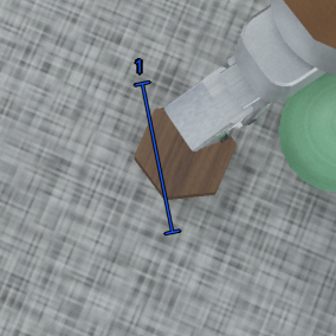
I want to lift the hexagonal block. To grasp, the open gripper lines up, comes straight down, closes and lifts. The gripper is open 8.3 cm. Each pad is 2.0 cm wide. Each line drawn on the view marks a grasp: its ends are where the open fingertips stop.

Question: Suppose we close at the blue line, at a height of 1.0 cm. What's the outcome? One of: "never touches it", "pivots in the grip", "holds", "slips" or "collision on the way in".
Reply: holds
